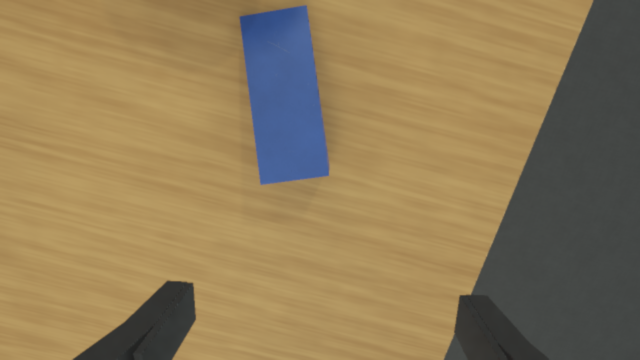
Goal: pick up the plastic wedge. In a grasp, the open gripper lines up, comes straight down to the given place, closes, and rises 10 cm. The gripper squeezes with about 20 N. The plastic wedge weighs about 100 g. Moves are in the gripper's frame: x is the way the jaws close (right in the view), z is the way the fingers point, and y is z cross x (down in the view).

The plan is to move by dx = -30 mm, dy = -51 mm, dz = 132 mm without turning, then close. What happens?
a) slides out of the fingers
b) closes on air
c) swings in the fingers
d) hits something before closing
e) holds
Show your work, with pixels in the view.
Open fingertips: [221, 120] and [355, 125]
Their height above the table: 33 mm
Way in: clear.
Between the pads: nothing. They close 5 mm short of it.
Answer: b
